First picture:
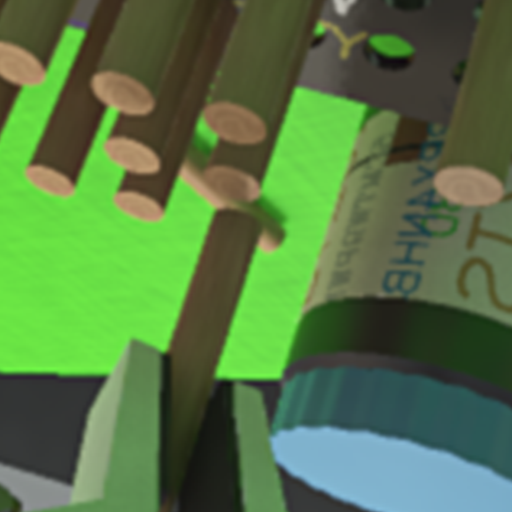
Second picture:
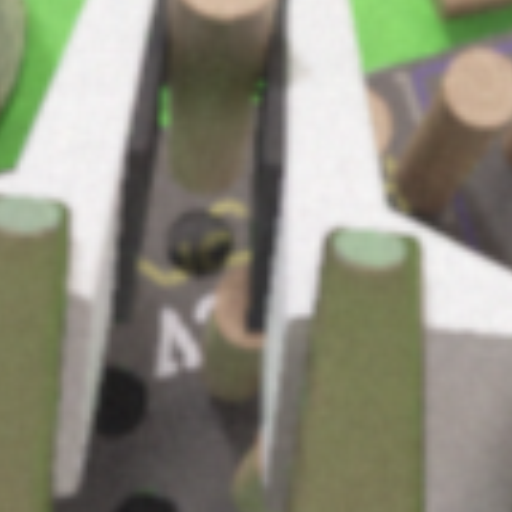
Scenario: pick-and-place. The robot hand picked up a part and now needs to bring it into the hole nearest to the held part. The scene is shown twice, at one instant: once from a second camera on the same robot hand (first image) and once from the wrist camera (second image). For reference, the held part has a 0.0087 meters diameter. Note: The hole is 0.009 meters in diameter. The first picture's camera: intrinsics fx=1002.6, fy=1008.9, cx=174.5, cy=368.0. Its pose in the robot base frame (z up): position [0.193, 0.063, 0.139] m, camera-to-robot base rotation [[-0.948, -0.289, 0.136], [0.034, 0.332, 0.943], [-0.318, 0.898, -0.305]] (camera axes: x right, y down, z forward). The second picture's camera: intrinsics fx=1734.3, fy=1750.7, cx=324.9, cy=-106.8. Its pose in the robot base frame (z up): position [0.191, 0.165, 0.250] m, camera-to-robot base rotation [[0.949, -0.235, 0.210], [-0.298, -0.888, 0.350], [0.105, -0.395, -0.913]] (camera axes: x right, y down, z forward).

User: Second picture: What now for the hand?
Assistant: Move the part 1 mm right and 2 mm down in the image. Then slide it straight in.
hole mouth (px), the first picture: (300, 31)
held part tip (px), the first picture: (237, 222)
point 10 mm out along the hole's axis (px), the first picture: (284, 78)
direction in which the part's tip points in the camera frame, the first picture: [0.31, -0.90, 0.30]
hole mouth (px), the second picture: (199, 243)
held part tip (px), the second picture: (205, 156)
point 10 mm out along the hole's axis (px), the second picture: (202, 226)
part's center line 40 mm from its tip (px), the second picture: (218, 38)
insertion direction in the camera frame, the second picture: [-0.10, 0.39, 0.91]
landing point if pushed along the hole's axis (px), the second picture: (193, 231)
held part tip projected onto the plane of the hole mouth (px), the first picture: (301, 38)
